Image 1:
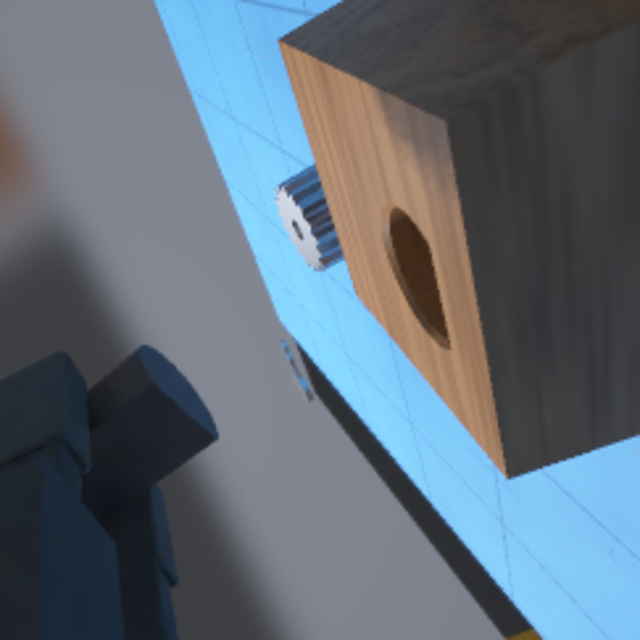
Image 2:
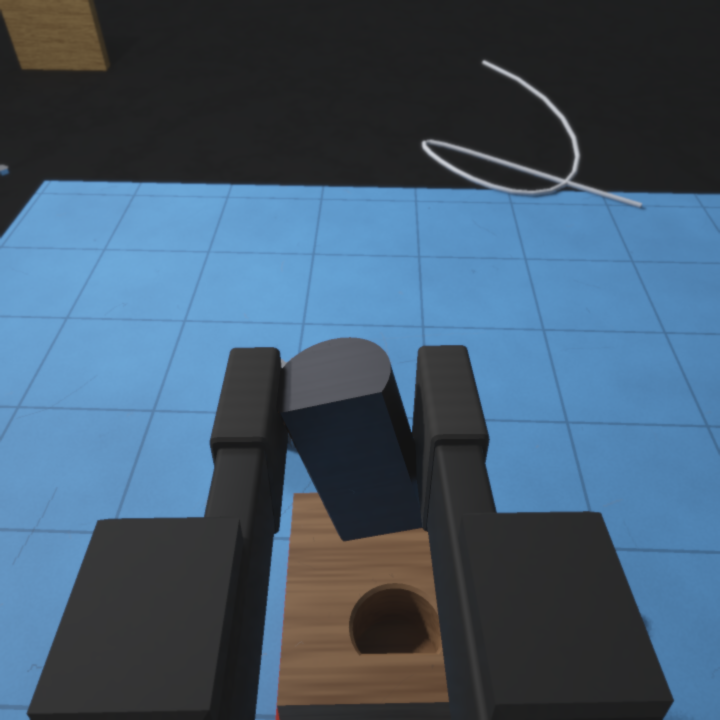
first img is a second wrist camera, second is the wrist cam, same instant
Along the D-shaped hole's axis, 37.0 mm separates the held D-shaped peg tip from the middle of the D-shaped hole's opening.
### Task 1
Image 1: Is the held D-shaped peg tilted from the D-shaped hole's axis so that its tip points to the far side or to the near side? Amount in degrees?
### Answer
Near side, 7.0°

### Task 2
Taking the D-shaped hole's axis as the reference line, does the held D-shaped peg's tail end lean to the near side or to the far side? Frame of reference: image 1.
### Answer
Far side

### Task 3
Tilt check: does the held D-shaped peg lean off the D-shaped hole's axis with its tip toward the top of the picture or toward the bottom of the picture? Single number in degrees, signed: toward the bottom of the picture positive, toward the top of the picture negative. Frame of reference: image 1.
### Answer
-13.3

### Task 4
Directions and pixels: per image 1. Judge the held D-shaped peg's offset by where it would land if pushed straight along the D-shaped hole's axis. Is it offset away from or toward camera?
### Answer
Away

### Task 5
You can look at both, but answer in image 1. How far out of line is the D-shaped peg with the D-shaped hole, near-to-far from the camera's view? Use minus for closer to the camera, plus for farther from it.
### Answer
+5.3 mm
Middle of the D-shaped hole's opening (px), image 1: (417, 278)
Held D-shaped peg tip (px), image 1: (179, 392)
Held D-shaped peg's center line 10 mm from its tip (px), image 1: (134, 427)
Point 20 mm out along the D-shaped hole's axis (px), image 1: (278, 340)
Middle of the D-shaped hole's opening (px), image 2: (397, 626)
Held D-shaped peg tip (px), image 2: (382, 510)
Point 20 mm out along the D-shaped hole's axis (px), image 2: (400, 575)
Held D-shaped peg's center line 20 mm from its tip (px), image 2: (356, 444)
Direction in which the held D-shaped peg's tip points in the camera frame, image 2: [0.25, 0.73, 0.63]
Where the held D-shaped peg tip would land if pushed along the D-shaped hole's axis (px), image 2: (379, 611)
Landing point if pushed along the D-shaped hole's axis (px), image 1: (411, 288)

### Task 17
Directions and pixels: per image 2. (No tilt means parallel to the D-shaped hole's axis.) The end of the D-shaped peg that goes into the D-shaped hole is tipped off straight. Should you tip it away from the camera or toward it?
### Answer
toward
